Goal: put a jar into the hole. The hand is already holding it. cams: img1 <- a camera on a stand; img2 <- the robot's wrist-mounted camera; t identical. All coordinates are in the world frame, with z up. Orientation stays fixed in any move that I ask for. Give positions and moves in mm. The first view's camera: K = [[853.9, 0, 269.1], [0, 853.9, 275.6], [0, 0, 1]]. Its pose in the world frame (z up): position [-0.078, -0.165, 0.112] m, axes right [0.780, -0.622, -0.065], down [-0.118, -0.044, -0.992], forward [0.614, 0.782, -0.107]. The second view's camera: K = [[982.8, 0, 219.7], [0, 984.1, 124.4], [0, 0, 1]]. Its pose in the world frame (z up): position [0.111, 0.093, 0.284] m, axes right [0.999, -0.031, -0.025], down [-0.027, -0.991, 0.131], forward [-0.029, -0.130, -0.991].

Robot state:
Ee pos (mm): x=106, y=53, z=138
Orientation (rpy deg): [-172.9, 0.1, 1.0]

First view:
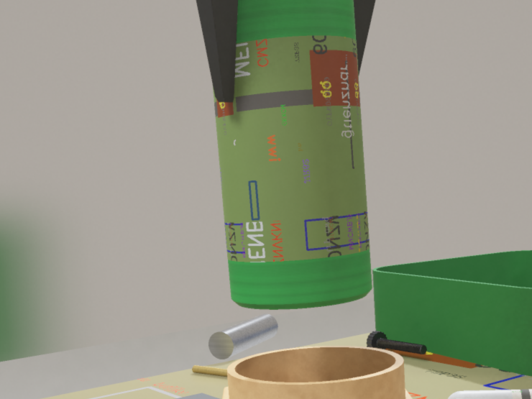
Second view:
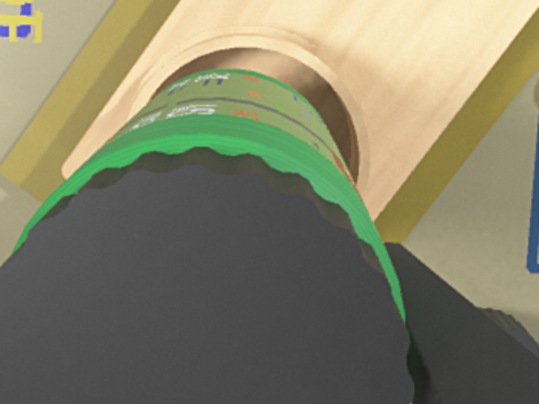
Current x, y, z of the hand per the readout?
x=106, y=53, z=138
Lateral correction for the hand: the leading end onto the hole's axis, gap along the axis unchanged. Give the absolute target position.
x=109, y=52, z=138
